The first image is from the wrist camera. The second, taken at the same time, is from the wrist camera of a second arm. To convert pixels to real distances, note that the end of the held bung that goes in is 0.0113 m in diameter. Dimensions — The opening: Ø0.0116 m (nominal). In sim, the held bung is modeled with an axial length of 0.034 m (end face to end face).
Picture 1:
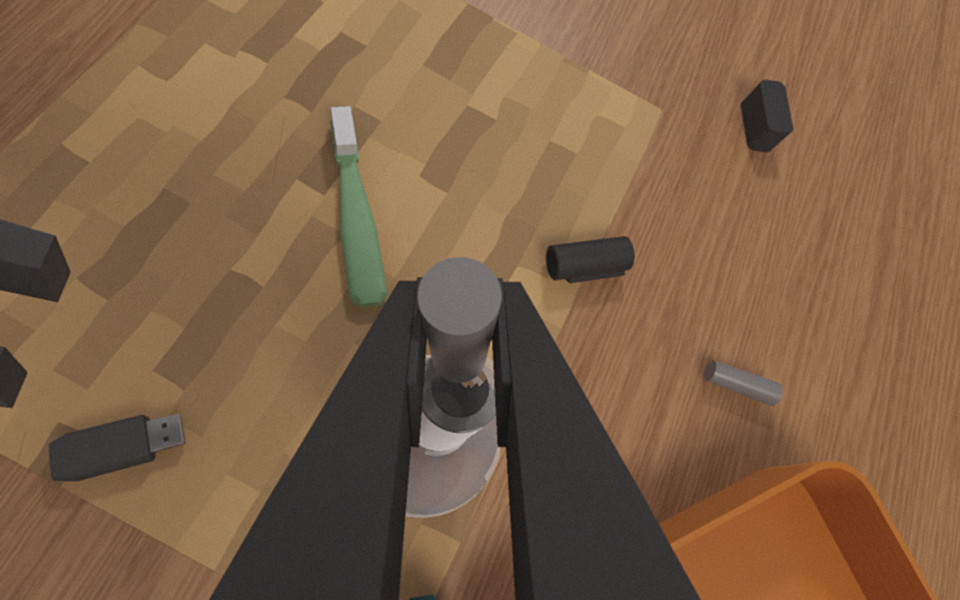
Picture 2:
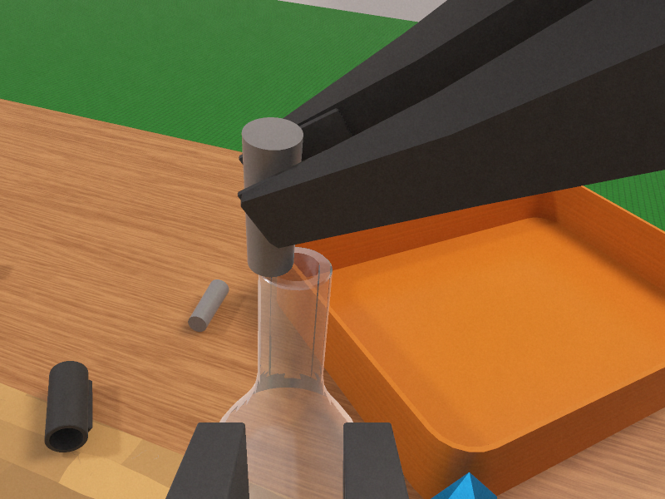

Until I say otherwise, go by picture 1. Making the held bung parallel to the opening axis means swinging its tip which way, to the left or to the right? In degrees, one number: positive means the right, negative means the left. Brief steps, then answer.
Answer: Tip at [459, 356]
30 mm back along its center line: [459, 305]
If it were straight, that would be at [489, 307]
The difference has a component of 29.5 px to the left
At about 6.55 px/mm, that's 29.5 / 6.55 = 4.5 mm
Its back end leans asin(4.5 / 30) = 9° that way, so its tip points to the right
Answer: -9
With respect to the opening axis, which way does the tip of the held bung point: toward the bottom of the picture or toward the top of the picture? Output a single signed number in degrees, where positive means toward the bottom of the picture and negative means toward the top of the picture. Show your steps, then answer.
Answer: Tip at [459, 356]
30 mm back along its center line: [459, 305]
If it were straight, that would be at [489, 307]
The difference has a component of 1.6 px toward the top of the picture
At about 6.28 px/mm, that's 1.6 / 6.28 = 0.3 mm
Its back end leans asin(0.3 / 30) = 1° that way, so its tip points toward the bottom of the picture
Answer: 1
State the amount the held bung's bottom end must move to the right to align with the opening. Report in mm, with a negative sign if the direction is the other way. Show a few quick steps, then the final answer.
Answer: Tip at [459, 356], opening at [460, 388]
Gap along the axis ≈ 2.0 mm
Pushed straight in, it lands at [457, 358]
Its miss has a component of 3.2 px to the left
Scale that way ≈ 4.97 px/mm
Offset = 3.2 / 4.97 = 0.6 mm
Answer: 0.6
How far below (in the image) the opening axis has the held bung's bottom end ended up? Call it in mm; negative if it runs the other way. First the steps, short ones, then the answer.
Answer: Tip at [459, 356], opening at [460, 388]
Gap along the axis ≈ 2.0 mm
Pushed straight in, it lands at [457, 358]
Its miss has a component of 29.4 px toward the top of the picture
Scale that way ≈ 4.94 px/mm
Offset = 29.4 / 4.94 = 6.0 mm
Answer: -6.0
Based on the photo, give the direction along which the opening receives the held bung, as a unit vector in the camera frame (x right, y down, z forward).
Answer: [-0.19, 0.34, 0.92]
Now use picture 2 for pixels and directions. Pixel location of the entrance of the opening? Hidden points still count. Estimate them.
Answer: [295, 266]
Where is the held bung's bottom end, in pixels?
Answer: [270, 260]
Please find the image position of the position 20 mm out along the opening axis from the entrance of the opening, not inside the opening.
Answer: [299, 191]
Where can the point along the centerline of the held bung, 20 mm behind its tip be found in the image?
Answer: [271, 192]
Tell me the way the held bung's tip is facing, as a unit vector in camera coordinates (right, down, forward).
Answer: [-0.08, 0.74, 0.67]
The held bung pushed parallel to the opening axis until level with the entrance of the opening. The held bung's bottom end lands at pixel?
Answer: [270, 268]
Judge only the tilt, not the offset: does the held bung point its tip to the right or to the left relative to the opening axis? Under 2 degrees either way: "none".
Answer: none
